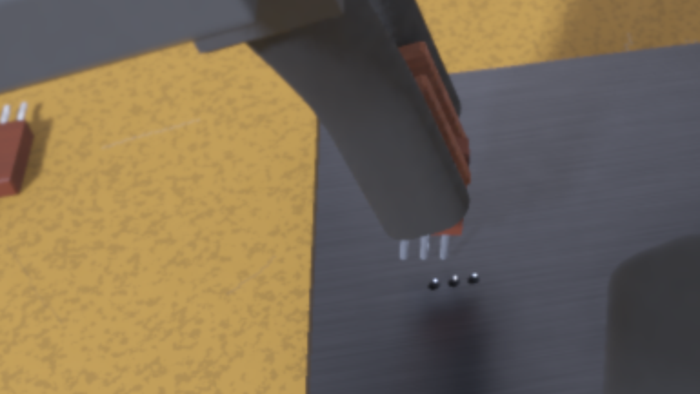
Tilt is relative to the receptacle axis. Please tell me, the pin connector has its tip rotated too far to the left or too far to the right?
Too far to the left.
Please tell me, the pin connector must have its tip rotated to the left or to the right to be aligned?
To the right.
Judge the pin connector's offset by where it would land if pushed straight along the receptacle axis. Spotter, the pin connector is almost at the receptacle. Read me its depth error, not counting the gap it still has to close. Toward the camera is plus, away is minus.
-3.4 mm
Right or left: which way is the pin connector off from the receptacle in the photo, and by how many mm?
Left, 3.0 mm
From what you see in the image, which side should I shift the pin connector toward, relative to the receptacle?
The right
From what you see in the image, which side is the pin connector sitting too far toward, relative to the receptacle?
The left
